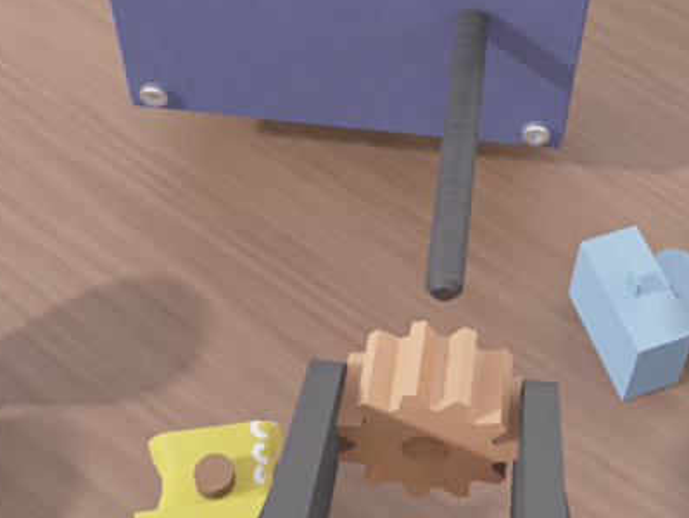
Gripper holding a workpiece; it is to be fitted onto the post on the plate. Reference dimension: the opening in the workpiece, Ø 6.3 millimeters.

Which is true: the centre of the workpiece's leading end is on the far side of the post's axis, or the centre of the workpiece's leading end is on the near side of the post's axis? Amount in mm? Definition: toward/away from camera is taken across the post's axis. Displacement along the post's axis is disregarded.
0.0 mm
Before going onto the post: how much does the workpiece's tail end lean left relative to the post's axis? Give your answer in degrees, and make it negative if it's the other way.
1
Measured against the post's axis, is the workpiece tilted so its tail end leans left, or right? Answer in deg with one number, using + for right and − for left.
-1
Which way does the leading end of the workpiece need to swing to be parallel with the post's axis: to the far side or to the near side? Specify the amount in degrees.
7° to the near side
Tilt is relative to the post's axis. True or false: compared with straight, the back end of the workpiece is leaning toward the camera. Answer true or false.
true
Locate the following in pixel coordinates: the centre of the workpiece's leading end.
(434, 376)
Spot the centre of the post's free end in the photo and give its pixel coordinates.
(443, 294)
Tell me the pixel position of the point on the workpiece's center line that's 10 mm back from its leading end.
(426, 441)
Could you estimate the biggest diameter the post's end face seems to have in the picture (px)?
25
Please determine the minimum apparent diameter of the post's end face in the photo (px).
13
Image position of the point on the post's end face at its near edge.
(444, 287)
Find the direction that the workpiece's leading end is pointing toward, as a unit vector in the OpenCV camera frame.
[0.07, -0.65, 0.76]
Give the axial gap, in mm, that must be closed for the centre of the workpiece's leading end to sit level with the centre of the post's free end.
13.0 mm
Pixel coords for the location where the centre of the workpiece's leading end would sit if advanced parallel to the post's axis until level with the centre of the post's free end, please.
(443, 294)
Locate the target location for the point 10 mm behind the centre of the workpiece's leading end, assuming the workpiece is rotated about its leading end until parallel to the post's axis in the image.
(427, 446)
